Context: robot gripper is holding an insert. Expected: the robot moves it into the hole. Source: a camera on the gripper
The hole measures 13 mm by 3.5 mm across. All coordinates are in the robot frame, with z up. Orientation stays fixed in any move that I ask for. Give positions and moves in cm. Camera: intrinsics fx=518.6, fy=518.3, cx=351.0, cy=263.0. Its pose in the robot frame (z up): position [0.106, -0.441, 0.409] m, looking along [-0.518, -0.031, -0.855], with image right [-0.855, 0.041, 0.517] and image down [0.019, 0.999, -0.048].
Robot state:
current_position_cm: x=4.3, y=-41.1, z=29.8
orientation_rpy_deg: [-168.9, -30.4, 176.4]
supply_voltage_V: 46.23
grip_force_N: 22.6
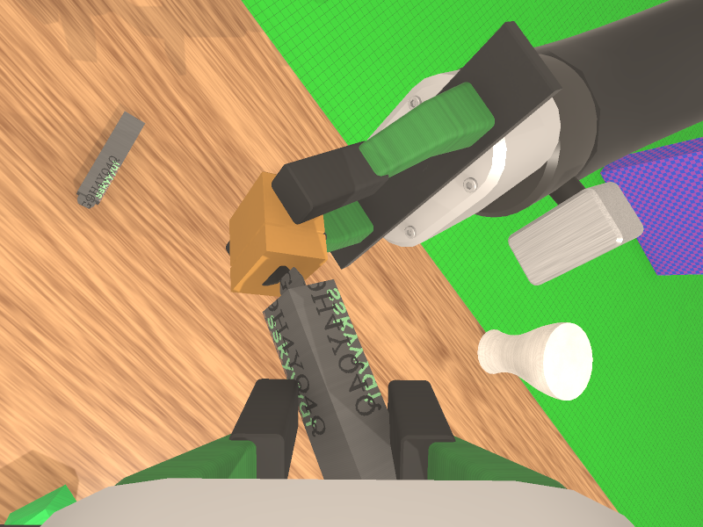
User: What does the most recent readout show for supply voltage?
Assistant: 46.23 V

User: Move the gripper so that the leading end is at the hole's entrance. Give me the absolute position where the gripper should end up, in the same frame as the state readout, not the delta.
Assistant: x=4.3, y=-41.0, z=29.0
